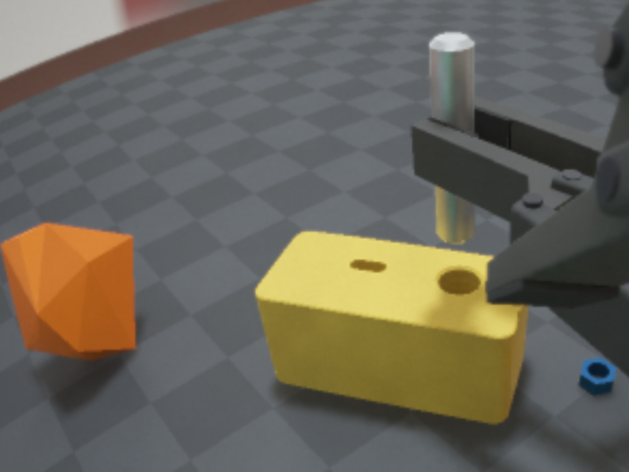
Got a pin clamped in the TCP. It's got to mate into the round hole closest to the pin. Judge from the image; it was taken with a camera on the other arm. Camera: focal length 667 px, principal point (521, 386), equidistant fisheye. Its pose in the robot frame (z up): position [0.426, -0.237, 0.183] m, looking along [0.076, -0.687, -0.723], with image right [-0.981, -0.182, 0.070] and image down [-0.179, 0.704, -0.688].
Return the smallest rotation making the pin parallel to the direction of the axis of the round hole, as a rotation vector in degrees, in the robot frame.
[1, -2, 0]
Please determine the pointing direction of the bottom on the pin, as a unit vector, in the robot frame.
[-0.03, -0.03, -1.00]
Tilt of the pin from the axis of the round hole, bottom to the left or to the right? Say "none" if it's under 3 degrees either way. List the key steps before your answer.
Bottom at (456, 236)
50 mm back along its center line: (452, 97)
If it were straight, that would be at (459, 96)
The difference has a component of 6.6 px to the left
At about 3.46 px/mm, that's 6.6 / 3.46 = 1.9 mm
Its top leans asin(1.9 / 50) = 2° that way, so its bottom points to the right
Answer: none
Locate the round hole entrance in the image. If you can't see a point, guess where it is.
(459, 279)
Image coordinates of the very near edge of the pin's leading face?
(456, 243)
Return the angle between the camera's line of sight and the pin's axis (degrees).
55 degrees
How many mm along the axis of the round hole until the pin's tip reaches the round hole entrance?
17.4 mm
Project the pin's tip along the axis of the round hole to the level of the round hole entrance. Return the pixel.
(456, 278)
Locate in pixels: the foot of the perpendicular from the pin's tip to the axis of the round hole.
(459, 238)
